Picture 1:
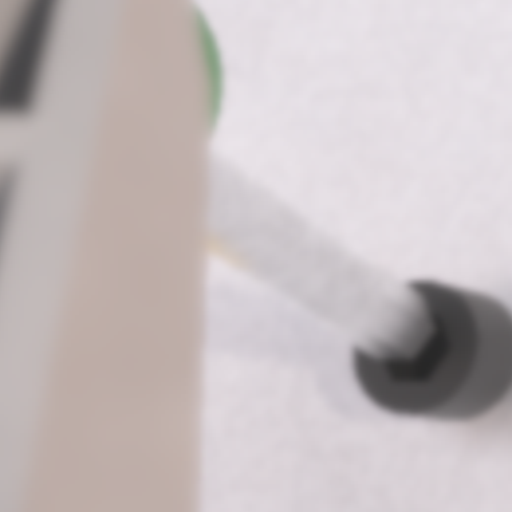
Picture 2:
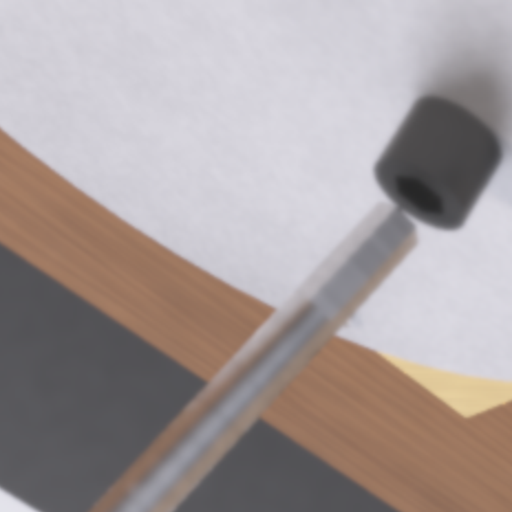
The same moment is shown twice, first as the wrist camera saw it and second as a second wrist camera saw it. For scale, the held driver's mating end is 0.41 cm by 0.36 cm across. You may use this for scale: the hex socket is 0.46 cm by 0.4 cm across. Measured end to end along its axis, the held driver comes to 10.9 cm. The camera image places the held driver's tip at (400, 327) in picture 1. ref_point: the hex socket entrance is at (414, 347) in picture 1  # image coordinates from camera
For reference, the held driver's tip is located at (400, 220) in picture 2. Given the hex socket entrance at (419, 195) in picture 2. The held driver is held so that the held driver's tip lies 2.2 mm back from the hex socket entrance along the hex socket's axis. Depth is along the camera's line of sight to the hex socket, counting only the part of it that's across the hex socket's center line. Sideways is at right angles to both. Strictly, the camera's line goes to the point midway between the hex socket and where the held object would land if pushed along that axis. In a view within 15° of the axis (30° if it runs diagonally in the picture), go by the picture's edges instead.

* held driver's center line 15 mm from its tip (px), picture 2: (269, 362)
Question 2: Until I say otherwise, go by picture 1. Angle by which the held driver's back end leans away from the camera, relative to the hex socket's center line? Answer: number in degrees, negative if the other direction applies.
-8.3
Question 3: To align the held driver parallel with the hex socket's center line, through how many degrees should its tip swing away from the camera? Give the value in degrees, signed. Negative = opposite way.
-8.3
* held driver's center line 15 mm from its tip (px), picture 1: (316, 271)
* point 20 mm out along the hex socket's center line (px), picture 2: (285, 411)
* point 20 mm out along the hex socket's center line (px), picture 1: (235, 312)
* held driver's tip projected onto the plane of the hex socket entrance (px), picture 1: (417, 331)
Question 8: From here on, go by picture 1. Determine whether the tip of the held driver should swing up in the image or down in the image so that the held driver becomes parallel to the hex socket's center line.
up
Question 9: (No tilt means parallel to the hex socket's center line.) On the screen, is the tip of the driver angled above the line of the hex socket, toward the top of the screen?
No
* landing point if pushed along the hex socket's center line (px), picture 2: (414, 198)
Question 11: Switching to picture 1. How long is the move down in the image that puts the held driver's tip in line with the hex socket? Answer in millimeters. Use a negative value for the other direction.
0.9
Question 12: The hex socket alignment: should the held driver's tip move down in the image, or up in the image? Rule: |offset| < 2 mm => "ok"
ok
